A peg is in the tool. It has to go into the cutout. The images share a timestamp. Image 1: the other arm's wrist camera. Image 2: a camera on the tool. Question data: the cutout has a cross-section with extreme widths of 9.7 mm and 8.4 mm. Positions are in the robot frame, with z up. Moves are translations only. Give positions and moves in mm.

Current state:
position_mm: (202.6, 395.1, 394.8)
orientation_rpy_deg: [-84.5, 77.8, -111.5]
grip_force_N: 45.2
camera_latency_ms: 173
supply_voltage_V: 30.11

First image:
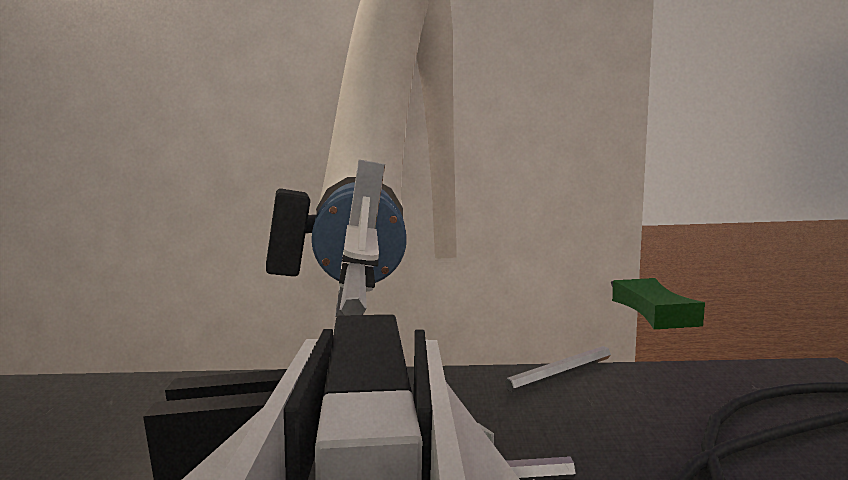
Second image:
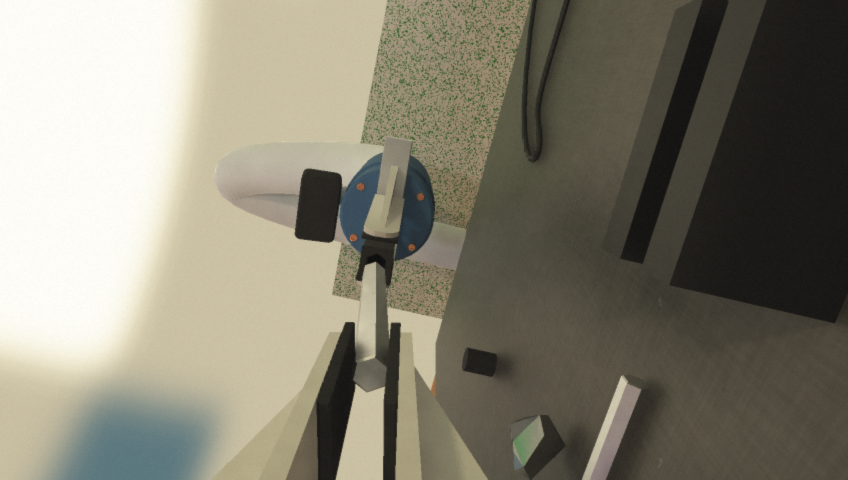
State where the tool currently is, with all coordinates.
(202.6, 395.1, 394.8)
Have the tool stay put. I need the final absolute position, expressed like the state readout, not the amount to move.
(202.6, 395.1, 394.8)
